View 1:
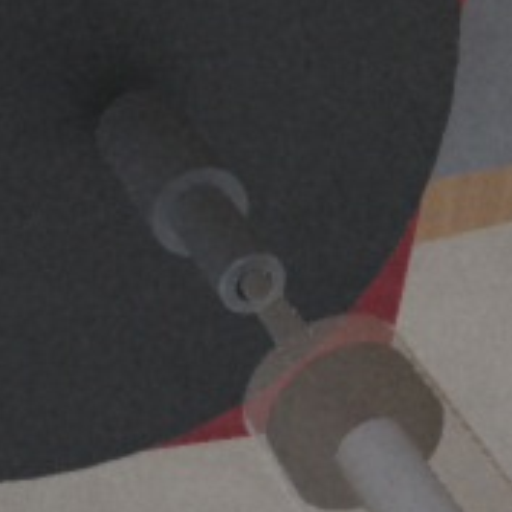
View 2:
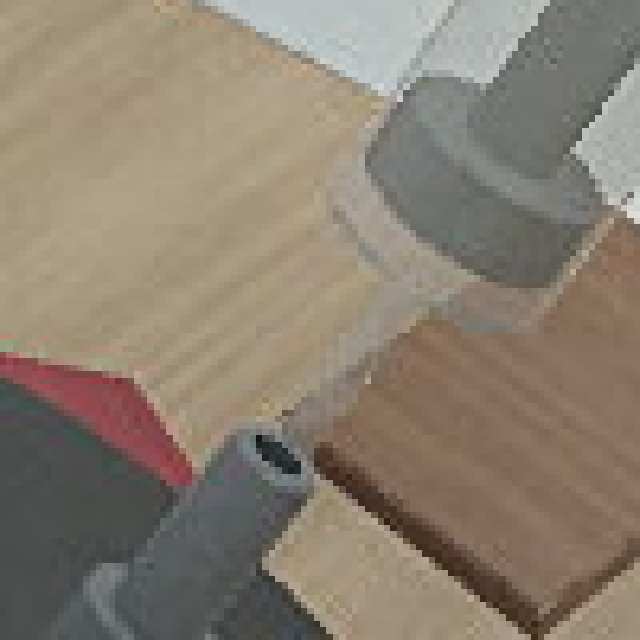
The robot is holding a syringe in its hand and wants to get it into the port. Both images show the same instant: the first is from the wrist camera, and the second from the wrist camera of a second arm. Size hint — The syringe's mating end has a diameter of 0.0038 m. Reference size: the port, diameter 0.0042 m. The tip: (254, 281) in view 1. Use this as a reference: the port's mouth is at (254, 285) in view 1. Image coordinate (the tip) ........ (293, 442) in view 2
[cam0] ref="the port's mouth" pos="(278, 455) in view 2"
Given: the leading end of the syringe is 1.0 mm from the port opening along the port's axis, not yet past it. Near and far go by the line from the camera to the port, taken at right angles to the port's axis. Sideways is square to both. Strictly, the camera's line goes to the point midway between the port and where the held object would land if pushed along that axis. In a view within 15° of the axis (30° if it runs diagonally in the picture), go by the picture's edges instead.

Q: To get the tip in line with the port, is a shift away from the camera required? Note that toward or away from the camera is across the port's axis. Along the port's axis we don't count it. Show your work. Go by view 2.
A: View 2: tip at (293, 442), port at (278, 455)
View 1: tip at (254, 281), port at (254, 285)
Let g be the gap along the axis, d the offset away from view 2's camera, and s the offset to the right in view 2
s ≈ 0.3 mm
In view 2 it looks 1.4 mm out along the axis: 0.91 g + 0.41 d = 1.4
In view 1 it looks -0.4 mm out along the axis: 0.62 g - 0.78 d - 0.01 s = -0.4
Solving: g = 1.0 mm, d = 1.3 mm
Answer: no
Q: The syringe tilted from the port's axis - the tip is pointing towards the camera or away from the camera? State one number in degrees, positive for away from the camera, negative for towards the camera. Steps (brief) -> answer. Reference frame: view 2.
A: Tip at (293, 442)
30 mm back along its center line: (525, 124)
If it were straight, that would be at (538, 123)
The difference has a component of 7.9 px towards the camera
At about 4.15 px/mm, that's 7.9 / 4.15 = 1.9 mm
Its rear end leans asin(1.9 / 30) = 4° that way, so its tip points away from the camera
Answer: 4
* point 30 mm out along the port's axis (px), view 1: (375, 449)
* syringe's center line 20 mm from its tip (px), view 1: (334, 395)
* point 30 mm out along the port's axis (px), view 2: (522, 135)
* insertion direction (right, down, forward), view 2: [-0.55, 0.74, 0.37]
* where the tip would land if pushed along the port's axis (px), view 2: (285, 452)
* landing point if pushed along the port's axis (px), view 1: (250, 276)
